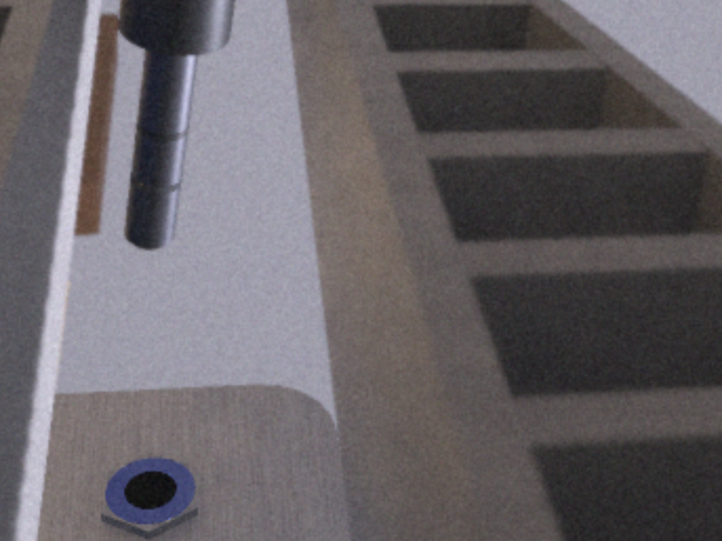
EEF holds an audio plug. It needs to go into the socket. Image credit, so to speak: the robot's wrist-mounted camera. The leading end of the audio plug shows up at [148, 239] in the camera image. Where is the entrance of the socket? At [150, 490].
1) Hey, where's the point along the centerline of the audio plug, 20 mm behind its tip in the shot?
[165, 102]

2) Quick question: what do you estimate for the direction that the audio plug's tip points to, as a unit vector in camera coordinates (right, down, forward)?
[-0.17, 0.91, 0.37]

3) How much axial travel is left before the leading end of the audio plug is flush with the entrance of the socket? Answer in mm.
37.0 mm

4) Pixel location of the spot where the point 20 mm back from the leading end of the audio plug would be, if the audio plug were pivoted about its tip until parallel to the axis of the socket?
[146, 100]

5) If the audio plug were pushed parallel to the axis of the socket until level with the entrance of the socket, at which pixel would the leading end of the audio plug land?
[151, 469]

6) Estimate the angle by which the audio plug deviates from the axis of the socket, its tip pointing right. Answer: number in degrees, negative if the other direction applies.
-6

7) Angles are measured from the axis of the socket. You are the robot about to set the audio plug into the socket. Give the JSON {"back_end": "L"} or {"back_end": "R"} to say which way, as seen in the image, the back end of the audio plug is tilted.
{"back_end": "R"}

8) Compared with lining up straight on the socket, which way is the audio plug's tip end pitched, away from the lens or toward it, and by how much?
Away from the lens, 2°

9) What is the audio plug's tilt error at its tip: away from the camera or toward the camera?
The tip is off by 2° away from the camera.

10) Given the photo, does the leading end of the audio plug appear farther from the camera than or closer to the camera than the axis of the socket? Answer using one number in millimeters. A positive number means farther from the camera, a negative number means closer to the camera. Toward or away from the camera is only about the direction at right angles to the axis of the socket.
3.8

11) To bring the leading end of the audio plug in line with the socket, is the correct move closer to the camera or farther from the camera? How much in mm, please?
3.8 mm closer
